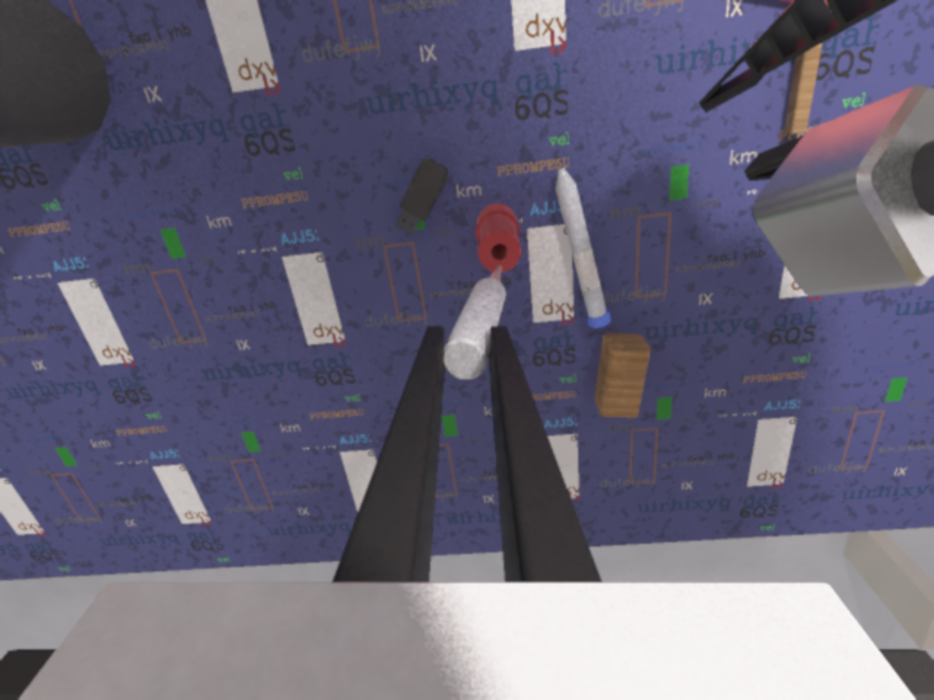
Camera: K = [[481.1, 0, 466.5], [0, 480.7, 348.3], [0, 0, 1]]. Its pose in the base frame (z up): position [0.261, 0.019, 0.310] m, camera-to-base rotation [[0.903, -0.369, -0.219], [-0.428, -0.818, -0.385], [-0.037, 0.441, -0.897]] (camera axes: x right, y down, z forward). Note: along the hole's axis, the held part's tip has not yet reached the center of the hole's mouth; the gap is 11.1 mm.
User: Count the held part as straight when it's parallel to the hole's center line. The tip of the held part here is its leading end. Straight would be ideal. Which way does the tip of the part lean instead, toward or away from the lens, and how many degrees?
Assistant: Away from the lens, 3°
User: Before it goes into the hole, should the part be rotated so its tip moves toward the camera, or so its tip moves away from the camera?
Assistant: It should be rotated so its tip moves toward the camera.
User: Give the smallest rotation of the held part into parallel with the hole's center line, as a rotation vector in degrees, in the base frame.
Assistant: [5, 5, 0]
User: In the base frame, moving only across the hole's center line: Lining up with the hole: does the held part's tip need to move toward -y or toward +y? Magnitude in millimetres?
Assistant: +y, 4.1 mm
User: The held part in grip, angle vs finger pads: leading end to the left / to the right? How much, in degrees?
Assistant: right, 9 degrees
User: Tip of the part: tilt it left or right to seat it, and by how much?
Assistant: Left by 7°
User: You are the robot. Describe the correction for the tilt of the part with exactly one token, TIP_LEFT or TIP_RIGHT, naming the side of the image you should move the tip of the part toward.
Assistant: TIP_LEFT
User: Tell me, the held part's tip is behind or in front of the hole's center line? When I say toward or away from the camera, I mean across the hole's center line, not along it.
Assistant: behind
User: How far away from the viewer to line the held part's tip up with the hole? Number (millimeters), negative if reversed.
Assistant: -4.6
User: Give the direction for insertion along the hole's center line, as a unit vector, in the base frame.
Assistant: [0.00, 0.00, -1.00]
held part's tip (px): [499, 267]
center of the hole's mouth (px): [499, 252]
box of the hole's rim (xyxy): [491, 243, 507, 260]
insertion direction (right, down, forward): [0.04, -0.44, 0.90]
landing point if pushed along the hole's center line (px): [499, 260]
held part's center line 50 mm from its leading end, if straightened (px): [502, 303]
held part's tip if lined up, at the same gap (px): [499, 258]
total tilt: 7 degrees
